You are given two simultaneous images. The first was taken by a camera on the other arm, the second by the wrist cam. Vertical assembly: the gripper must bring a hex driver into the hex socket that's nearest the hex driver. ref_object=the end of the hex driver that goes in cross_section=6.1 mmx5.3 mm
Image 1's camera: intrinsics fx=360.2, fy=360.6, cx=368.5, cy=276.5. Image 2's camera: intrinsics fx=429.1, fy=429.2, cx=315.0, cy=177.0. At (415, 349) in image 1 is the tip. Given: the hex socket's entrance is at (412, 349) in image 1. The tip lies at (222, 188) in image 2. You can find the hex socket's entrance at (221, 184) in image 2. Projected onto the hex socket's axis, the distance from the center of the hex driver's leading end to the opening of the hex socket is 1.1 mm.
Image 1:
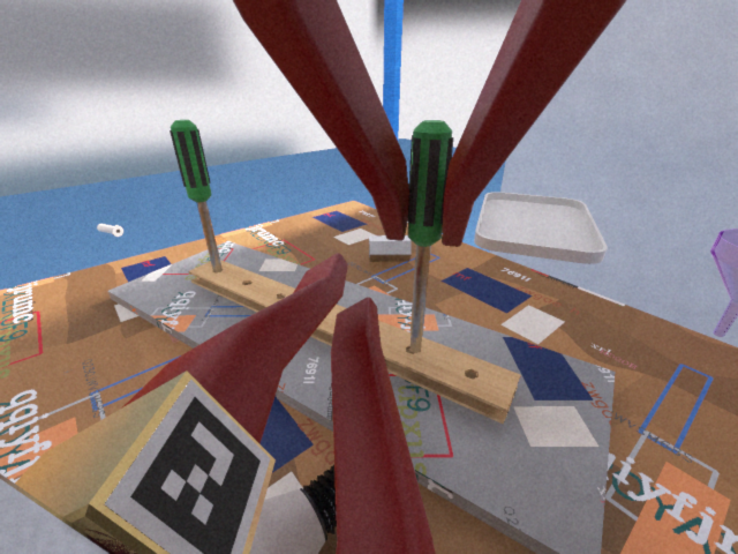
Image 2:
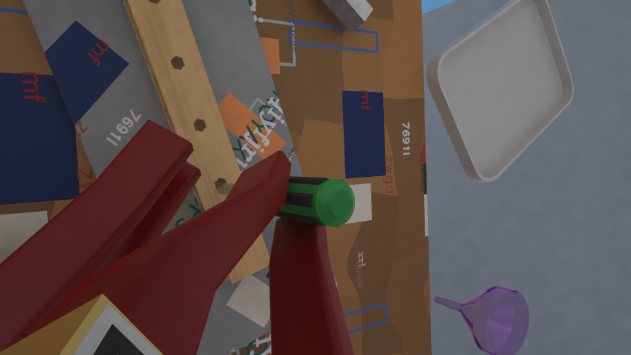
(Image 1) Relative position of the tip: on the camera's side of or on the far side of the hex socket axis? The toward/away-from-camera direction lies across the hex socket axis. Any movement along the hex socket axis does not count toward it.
camera's side
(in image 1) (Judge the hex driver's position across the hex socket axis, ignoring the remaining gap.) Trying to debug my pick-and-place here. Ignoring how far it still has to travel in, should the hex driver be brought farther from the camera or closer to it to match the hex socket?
Farther
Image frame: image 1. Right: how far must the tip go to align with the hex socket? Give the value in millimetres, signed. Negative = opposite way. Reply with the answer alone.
-2
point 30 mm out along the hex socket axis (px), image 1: (415, 298)
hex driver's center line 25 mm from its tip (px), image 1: (418, 307)
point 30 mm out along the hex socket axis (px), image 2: (243, 186)
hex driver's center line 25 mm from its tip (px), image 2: (240, 190)
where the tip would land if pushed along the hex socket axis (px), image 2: (221, 188)
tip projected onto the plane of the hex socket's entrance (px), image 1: (415, 351)
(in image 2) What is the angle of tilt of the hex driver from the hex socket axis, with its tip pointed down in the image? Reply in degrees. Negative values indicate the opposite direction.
0
